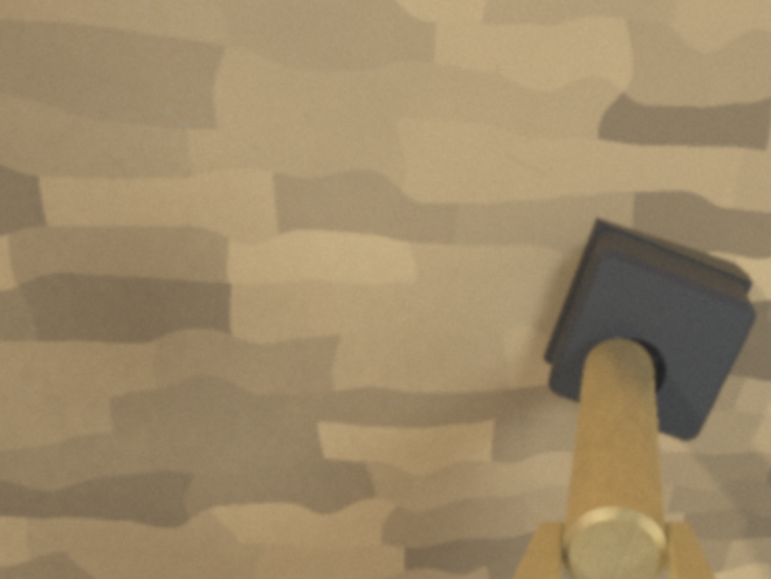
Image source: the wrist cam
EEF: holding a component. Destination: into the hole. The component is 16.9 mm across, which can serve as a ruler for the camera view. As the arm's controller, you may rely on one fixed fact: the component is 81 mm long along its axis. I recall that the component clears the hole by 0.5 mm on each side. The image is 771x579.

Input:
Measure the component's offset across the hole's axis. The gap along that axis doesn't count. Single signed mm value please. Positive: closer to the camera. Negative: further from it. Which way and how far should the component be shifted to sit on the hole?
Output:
-2.7

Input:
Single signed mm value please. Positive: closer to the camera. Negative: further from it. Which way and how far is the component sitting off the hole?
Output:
2.7

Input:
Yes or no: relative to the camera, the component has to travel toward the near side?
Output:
No

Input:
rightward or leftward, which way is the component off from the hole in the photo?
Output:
leftward

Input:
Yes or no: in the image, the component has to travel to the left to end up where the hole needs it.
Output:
No
